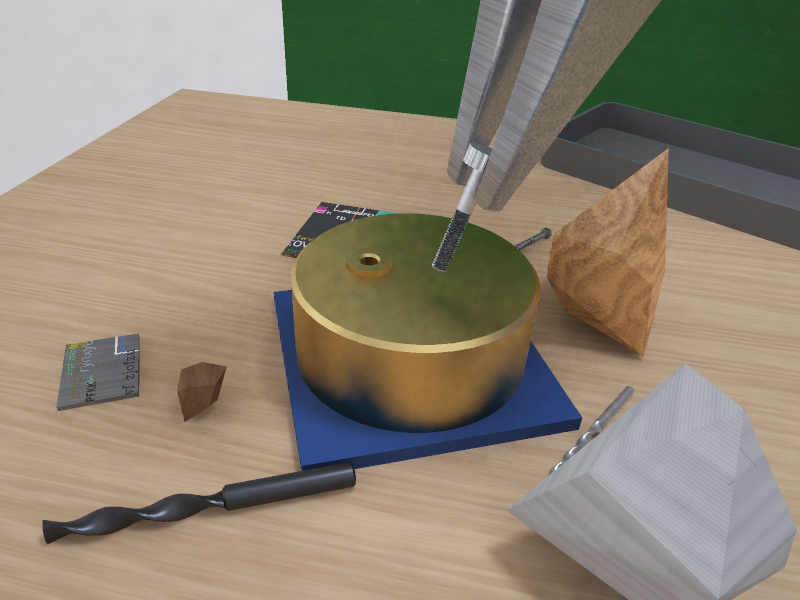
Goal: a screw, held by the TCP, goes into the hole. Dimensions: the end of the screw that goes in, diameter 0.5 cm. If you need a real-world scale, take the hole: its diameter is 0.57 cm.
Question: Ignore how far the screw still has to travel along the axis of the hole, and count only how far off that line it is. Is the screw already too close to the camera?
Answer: Yes

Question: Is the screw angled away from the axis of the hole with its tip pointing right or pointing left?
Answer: Left

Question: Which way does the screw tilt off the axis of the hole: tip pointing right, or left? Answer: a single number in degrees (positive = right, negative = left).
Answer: -17.6

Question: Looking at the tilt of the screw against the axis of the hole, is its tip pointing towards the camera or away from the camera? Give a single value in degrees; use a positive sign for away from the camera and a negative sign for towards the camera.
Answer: -8.0

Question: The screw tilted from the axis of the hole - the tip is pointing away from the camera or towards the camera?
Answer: Towards
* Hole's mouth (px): [369, 259]
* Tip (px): [439, 267]
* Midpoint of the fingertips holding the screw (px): [470, 193]
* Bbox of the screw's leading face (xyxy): [431, 263, 446, 271]
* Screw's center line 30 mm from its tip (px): [478, 176]
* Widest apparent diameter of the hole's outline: 18 px
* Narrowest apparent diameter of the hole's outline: 9 px
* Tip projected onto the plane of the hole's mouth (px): [437, 283]
